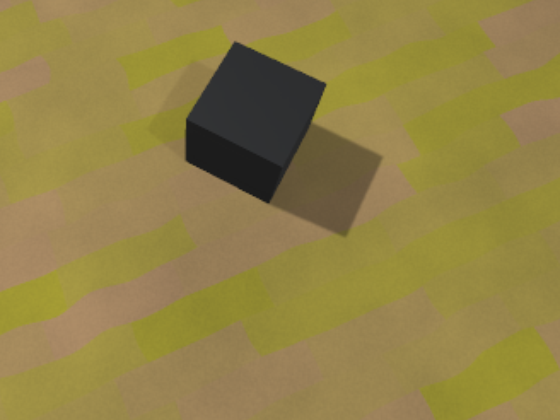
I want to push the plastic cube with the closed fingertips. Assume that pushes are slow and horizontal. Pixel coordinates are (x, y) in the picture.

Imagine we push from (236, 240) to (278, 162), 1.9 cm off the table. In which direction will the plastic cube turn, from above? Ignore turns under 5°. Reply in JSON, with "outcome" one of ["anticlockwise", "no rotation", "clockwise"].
{"outcome": "anticlockwise"}
